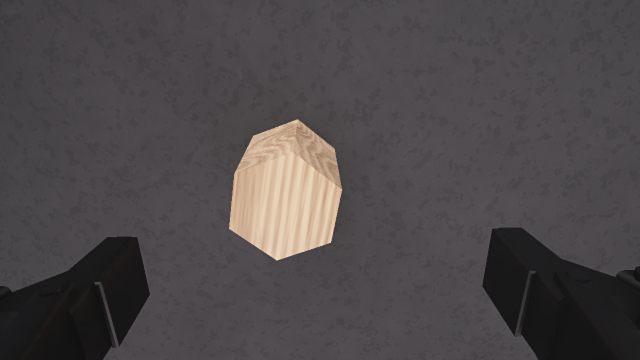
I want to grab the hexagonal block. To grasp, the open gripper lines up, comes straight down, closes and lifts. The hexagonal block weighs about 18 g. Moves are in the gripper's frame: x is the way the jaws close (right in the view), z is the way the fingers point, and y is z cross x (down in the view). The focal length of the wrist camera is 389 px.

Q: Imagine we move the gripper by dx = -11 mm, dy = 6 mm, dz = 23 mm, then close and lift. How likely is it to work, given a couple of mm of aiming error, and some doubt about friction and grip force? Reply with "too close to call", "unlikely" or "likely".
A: too close to call

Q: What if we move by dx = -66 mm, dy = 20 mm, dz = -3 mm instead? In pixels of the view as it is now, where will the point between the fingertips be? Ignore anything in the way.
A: (95, 331)

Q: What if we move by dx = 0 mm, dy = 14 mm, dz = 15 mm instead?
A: (316, 272)

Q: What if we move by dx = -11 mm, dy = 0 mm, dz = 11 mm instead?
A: (280, 243)

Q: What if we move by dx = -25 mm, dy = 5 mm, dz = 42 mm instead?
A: (252, 213)

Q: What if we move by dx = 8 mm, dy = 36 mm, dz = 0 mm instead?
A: (344, 356)
